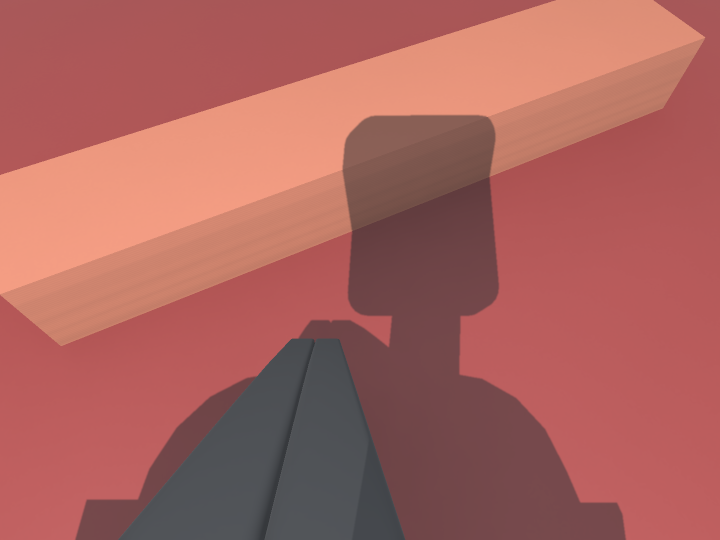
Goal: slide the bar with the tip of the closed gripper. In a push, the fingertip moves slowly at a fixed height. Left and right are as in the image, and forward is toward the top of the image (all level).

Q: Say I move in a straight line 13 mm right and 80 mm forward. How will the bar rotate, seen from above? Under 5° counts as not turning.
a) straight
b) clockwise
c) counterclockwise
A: b
